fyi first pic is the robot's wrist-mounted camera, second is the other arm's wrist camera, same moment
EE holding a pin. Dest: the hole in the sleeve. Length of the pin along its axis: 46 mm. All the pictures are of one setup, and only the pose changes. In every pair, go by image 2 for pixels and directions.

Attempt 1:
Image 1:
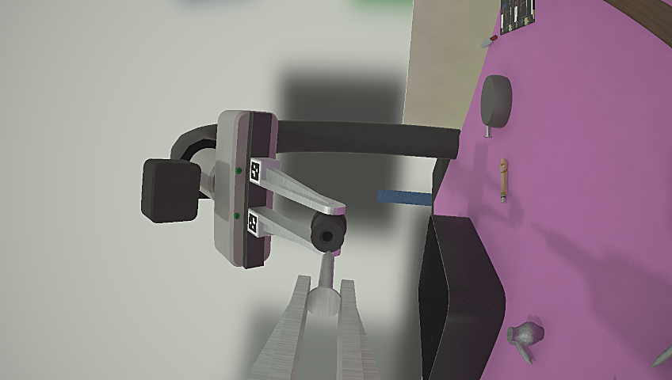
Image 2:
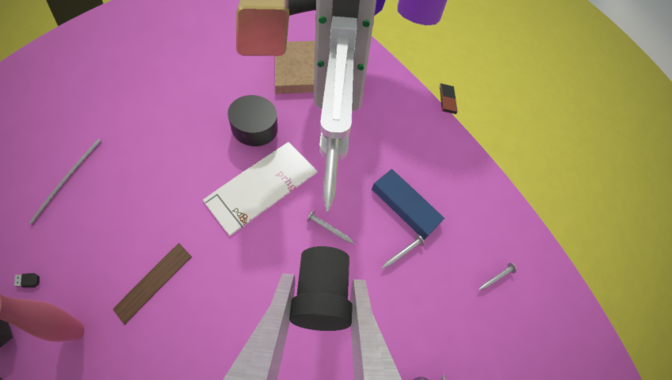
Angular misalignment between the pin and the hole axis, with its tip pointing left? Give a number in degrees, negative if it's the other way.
0
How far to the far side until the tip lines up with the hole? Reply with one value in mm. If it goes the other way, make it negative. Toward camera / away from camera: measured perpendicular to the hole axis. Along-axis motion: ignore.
-1
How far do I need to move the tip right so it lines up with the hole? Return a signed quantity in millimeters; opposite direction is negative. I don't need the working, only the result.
+1
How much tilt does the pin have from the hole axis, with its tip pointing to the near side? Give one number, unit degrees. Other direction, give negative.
0
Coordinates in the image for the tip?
(327, 211)
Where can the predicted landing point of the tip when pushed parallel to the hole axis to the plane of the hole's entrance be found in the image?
(323, 259)

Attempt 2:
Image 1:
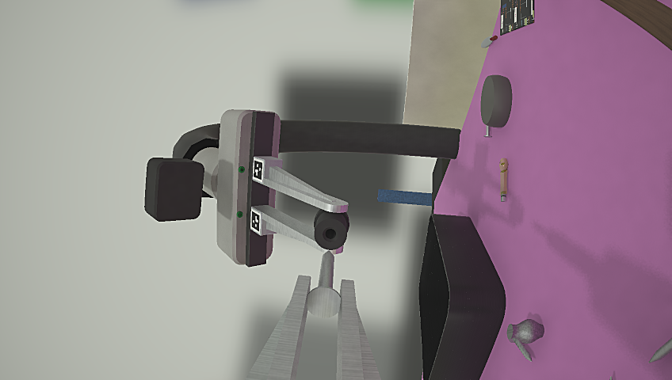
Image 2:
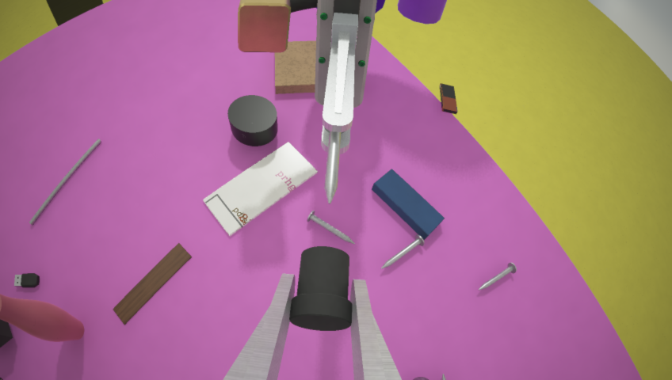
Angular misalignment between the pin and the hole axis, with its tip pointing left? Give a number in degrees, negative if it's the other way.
0
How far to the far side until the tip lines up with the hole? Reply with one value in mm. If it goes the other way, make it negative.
0
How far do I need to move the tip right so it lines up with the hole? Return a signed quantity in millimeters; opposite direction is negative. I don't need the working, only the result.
0
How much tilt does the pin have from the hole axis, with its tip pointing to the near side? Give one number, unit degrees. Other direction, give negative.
0
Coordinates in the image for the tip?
(329, 203)
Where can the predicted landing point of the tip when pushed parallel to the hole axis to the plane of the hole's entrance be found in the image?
(325, 257)

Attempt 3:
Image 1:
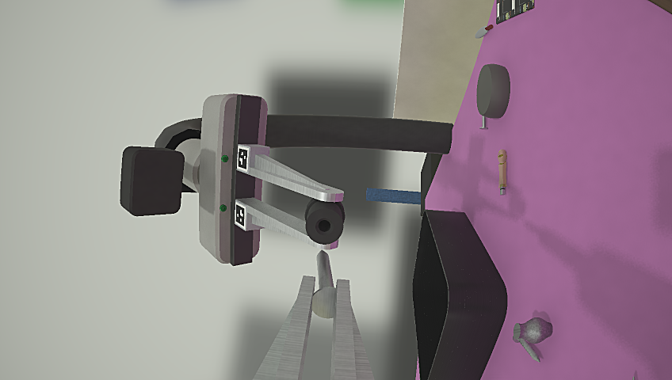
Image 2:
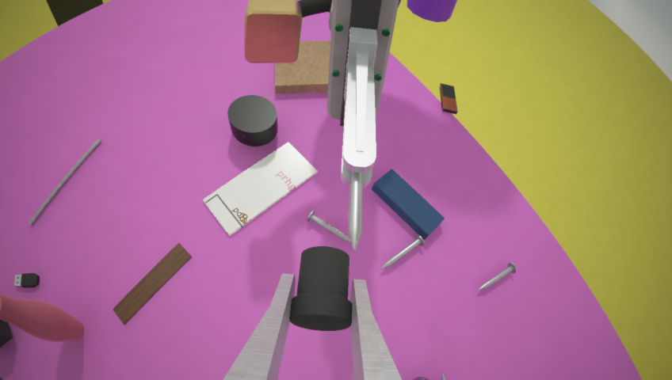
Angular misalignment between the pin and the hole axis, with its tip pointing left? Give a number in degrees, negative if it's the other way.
0
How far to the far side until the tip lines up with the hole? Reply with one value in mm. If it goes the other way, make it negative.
0
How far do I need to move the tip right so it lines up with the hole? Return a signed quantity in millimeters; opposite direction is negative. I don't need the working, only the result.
-10
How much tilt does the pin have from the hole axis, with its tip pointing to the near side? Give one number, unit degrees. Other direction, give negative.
+4
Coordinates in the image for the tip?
(354, 250)
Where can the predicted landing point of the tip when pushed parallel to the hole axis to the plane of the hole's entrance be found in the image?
(354, 259)
